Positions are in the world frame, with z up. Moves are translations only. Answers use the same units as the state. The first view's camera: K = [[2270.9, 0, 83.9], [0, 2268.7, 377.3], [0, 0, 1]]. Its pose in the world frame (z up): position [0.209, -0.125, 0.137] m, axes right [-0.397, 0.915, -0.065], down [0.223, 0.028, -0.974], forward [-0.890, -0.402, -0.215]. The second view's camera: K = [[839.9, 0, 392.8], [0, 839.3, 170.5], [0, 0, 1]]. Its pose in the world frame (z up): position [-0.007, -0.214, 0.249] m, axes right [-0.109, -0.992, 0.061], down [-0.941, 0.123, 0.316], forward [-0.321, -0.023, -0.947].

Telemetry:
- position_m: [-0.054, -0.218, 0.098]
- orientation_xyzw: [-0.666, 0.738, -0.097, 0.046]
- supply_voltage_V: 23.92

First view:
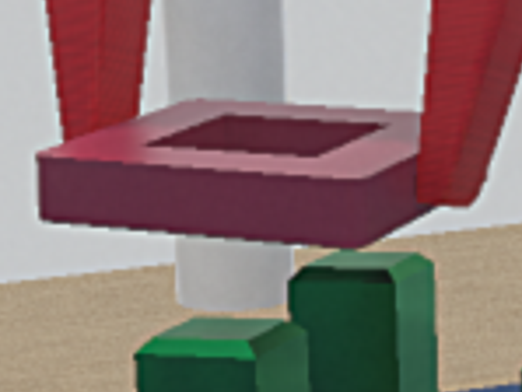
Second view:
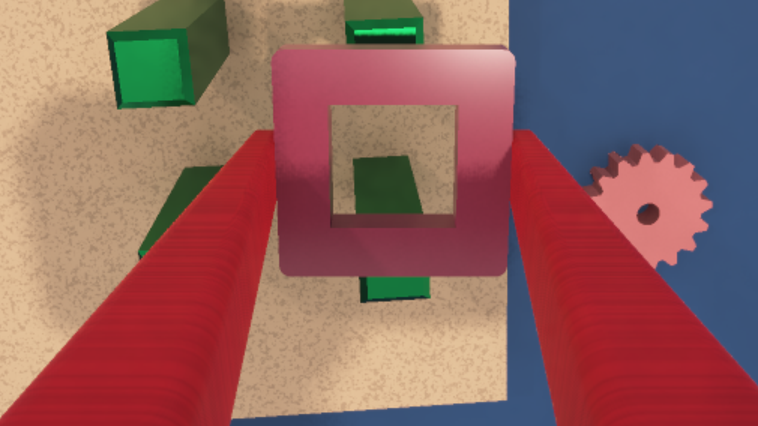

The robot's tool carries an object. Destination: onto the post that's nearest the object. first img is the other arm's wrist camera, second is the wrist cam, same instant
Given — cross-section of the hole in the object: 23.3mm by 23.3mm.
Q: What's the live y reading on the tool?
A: -0.218 m
